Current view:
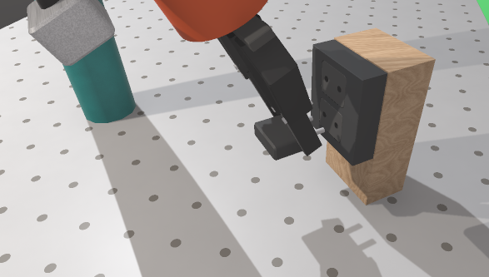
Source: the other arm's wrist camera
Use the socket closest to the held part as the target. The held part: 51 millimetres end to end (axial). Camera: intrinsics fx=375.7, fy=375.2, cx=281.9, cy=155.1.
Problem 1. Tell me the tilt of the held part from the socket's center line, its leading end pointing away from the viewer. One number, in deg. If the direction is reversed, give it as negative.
+1.1
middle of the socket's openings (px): (330, 119)
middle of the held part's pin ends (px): (317, 123)
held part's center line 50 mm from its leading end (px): (265, 141)
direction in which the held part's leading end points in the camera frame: [0.88, -0.31, 0.35]
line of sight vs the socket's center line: 62.1°
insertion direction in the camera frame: [0.89, -0.30, 0.33]
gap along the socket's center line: 12 mm
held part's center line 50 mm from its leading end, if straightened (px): (264, 140)
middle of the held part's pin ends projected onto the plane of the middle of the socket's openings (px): (330, 119)
